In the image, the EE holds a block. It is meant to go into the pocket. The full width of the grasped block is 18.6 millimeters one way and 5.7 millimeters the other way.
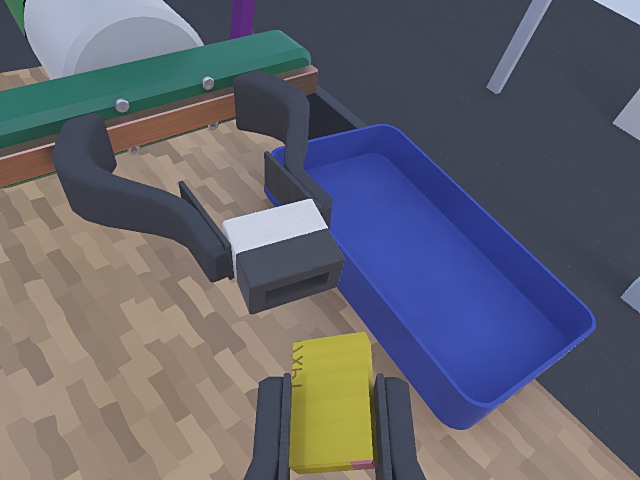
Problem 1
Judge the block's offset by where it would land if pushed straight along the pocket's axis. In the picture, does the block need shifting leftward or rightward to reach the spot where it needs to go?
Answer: It needs shifting leftward.
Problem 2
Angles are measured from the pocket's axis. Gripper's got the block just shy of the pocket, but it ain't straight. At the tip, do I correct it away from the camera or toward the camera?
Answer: Toward
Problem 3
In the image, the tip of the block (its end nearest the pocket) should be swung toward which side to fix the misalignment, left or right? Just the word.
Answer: left
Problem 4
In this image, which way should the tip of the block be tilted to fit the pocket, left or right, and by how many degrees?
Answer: Left, 23 degrees
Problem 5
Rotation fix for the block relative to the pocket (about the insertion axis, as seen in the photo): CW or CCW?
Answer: CW
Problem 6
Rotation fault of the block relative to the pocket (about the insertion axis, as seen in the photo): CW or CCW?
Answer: CCW
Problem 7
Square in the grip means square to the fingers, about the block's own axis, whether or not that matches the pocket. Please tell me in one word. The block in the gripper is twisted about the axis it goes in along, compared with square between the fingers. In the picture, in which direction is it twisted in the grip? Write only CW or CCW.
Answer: CCW
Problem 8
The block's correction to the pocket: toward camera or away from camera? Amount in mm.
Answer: Away from camera, 7.0 mm.
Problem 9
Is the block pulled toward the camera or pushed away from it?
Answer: pulled
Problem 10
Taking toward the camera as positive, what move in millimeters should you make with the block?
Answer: -7.0 mm
